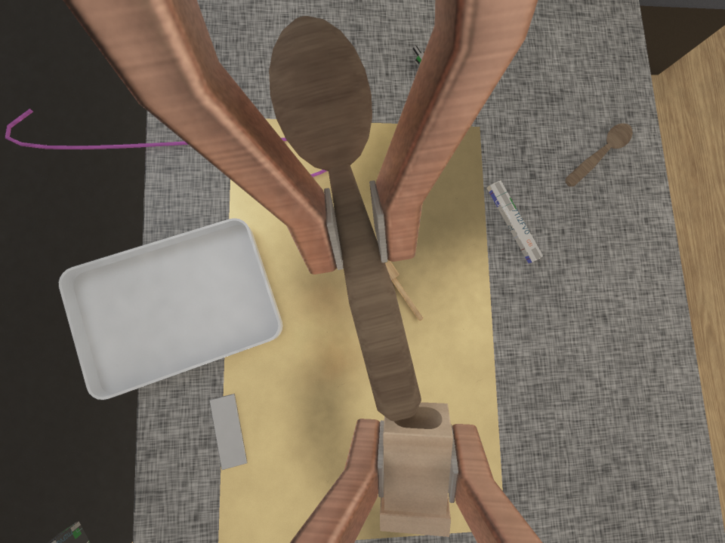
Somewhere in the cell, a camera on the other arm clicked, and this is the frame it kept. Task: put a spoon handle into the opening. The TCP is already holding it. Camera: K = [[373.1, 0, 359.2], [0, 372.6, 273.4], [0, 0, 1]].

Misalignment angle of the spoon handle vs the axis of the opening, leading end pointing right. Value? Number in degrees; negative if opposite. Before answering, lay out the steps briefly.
Leading end at (401, 415)
50 mm back along its center line: (363, 263)
If it were straight, that would be at (403, 271)
The difference has a component of 43.8 px left
At about 3.56 px/mm, that's 43.8 / 3.56 = 12.3 mm
Its tail end leans asin(12.3 / 50) = 14° that way, so its leading end points right
Final answer: 14

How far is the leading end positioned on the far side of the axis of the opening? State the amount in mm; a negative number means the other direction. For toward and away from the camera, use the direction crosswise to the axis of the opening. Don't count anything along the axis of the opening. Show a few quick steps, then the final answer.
Leading end at (401, 415), opening at (417, 417)
Gap along the axis ≈ 1.3 mm
Pushed straight in, it lands at (401, 418)
Its miss has a component of 2.4 px to the near side
Scale that way ≈ 2.37 px/mm
Offset = 2.4 / 2.37 = 1.0 mm
Final answer: -1.0

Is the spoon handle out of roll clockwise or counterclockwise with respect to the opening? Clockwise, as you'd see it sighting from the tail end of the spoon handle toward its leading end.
counterclockwise

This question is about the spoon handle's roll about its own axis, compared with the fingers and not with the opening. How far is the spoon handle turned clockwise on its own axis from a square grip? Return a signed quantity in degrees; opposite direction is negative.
1

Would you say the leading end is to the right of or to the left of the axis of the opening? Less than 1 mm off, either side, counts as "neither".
left

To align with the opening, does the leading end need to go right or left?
right

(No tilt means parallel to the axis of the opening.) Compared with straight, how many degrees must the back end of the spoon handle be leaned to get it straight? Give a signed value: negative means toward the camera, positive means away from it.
-14°

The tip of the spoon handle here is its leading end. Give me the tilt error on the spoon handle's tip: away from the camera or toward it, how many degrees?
Toward the camera, 14°

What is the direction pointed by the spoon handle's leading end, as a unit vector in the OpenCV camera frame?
[0.25, 0.96, 0.14]
